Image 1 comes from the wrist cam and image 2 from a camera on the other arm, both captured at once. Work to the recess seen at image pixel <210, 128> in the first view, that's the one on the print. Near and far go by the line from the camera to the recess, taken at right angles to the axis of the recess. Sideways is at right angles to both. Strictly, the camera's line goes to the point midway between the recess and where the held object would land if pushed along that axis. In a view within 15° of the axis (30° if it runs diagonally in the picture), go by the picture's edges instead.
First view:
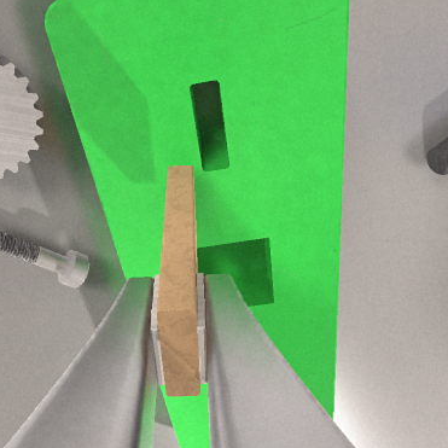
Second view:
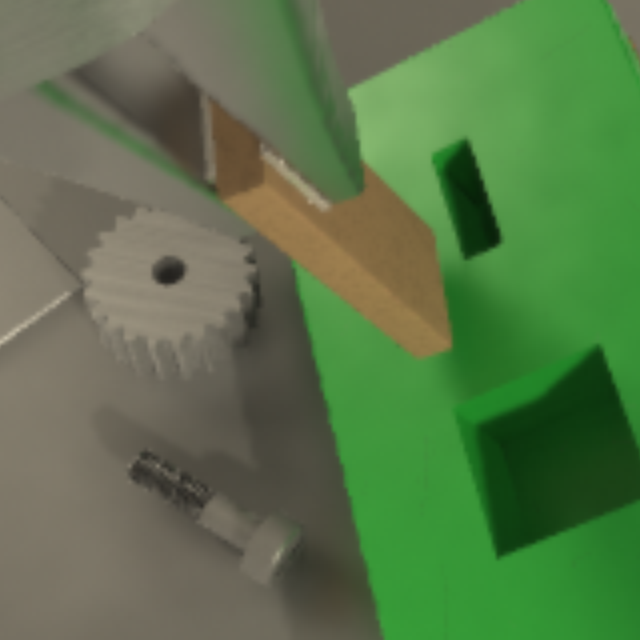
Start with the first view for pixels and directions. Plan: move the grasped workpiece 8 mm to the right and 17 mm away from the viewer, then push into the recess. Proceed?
Not yet. That move goes the wrong way. Twist the grasped workpiece 7.2 degrees anticlockwise, as seen from its back end. Shift the grasped workpiece 8 mm to the right and 17 mm toward the viewer. Then push it straight in.
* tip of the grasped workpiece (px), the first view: (182, 204)
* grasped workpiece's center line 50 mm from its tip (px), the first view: (180, 332)
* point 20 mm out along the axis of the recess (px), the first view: (213, 161)
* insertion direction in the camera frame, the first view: [-0.01, -0.65, 0.76]
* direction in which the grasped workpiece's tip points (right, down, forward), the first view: [-0.01, -0.65, 0.76]
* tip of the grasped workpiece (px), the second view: (424, 293)
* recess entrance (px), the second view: (466, 197)
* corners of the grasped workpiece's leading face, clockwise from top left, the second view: (397, 241), (433, 228), (453, 348), (414, 360)
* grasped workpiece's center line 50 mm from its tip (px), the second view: (260, 143)
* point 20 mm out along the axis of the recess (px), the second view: (415, 140)
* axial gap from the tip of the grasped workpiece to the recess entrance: 5 mm
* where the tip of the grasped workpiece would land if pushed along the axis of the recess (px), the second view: (438, 306)
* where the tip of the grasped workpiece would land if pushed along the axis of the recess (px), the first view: (183, 194)
